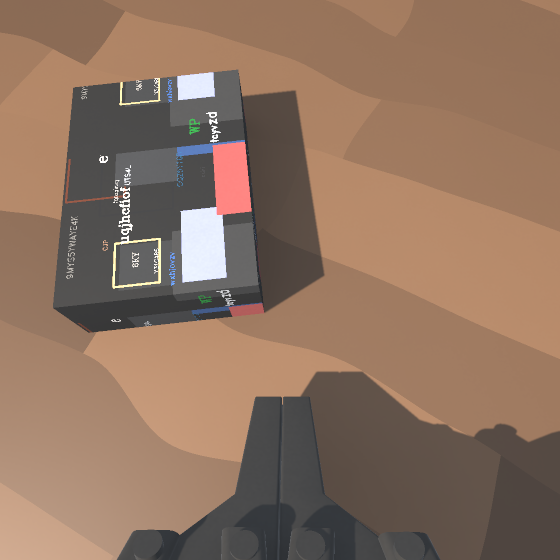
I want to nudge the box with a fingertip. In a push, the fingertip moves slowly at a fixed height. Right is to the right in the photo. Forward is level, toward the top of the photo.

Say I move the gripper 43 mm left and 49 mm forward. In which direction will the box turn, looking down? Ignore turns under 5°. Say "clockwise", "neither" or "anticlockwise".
clockwise
